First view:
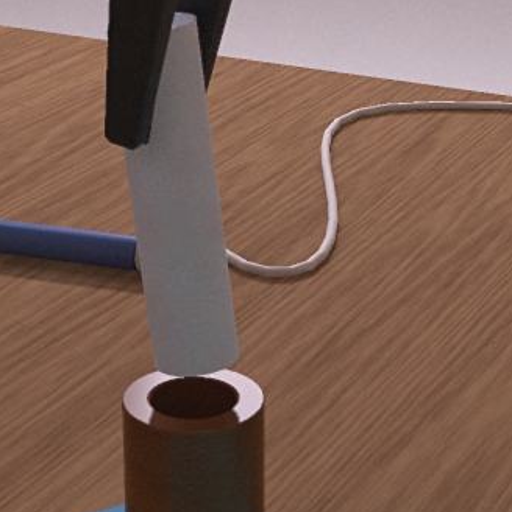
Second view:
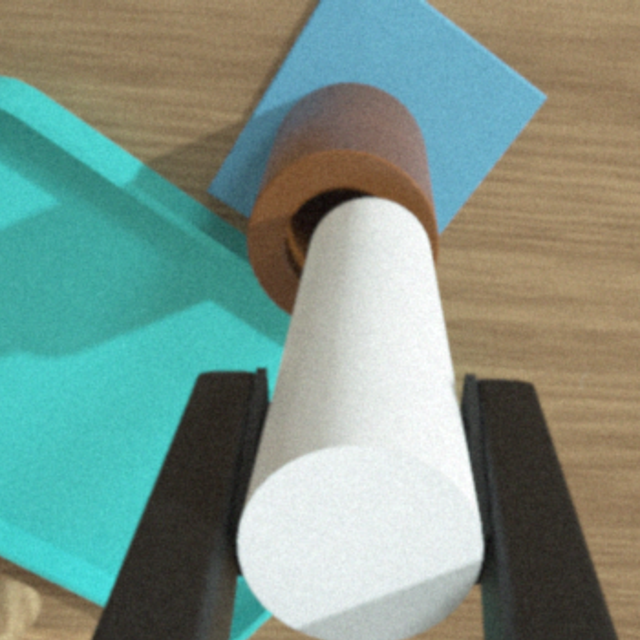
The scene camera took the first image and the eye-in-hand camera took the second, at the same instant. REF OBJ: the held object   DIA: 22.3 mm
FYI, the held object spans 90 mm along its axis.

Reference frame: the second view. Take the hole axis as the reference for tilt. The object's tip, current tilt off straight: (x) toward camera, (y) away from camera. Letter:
y
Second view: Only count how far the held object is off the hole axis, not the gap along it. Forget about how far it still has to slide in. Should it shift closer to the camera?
No
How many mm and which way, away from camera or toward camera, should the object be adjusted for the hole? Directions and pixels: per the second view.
1.5 mm away from the camera.
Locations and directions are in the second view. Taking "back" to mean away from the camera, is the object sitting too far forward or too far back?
too far forward
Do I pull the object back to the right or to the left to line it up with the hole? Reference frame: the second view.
left
